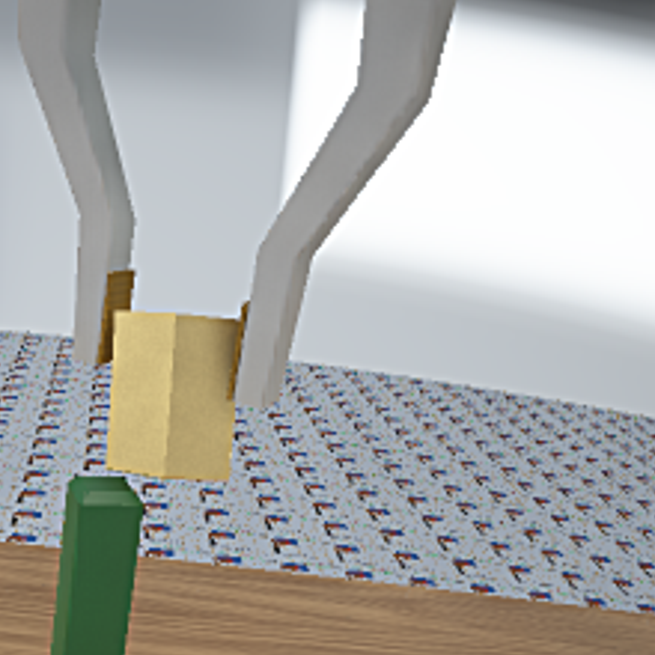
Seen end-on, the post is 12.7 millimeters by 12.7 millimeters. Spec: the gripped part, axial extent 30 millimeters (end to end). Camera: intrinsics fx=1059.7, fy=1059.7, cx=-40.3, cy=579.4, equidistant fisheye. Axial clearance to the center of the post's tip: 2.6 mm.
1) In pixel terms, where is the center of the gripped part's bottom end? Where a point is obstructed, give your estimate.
(169, 471)
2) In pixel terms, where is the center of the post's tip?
(105, 483)
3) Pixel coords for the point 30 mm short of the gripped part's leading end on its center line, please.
(180, 316)
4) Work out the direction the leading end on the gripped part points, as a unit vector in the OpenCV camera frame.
[-0.05, 0.97, 0.23]
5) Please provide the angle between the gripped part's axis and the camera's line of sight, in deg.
83 deg
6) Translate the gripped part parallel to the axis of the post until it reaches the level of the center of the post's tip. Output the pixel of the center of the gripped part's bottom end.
(168, 484)
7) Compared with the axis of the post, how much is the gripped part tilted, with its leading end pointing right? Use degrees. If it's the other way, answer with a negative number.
+2
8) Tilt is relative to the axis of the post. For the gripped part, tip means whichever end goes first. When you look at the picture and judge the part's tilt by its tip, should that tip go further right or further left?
The tip should go further left.
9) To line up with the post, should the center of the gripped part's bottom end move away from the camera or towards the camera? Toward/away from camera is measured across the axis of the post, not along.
Towards
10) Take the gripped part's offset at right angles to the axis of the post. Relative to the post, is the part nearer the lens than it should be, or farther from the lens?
Farther
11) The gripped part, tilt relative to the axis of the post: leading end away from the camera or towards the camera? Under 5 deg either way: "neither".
Towards
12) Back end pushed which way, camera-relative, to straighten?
Toward the camera.
